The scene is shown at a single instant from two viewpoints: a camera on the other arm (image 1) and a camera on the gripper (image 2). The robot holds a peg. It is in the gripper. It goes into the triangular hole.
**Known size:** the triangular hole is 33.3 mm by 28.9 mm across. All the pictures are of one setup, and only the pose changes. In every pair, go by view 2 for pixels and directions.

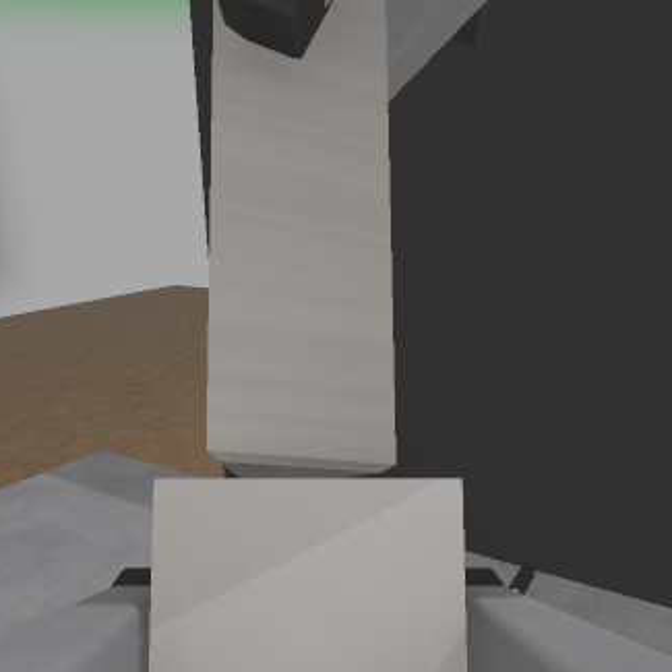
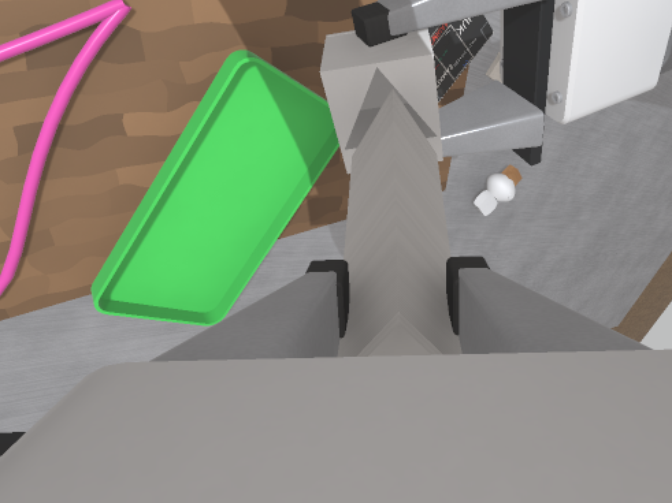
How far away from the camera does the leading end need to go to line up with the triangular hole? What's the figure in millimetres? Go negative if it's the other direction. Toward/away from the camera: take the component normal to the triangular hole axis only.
-3.4
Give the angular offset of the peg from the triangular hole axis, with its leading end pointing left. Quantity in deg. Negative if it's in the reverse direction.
-1
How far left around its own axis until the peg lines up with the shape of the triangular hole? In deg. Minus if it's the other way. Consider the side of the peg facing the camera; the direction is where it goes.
7
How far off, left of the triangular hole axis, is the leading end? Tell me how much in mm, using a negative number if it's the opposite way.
-2.3
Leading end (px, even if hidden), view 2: (393, 132)
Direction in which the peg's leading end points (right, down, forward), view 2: [-0.01, -0.69, 0.72]

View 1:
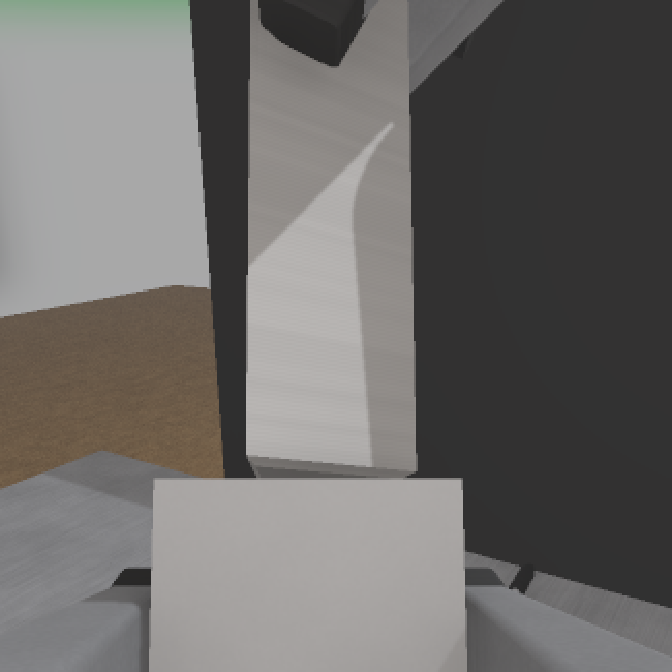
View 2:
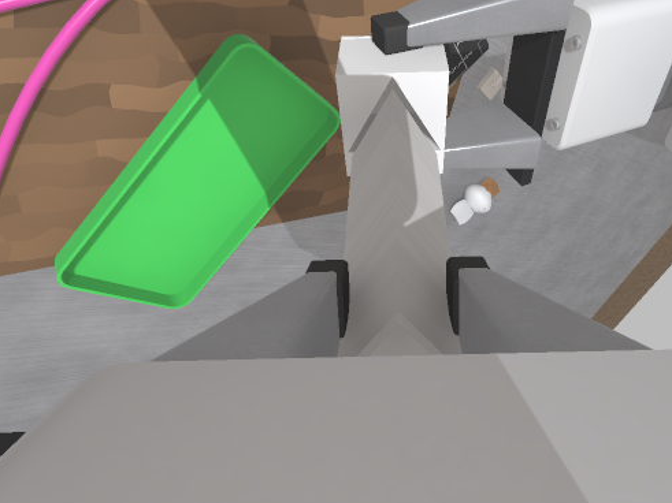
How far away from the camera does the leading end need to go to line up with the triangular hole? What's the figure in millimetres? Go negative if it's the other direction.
0.0
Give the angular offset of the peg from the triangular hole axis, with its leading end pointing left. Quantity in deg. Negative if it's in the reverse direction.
0
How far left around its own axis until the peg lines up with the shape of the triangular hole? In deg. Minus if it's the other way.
0
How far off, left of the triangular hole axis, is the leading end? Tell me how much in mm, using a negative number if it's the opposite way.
0.0
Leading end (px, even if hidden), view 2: (393, 132)
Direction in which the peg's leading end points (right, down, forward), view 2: [-0.01, -0.69, 0.72]
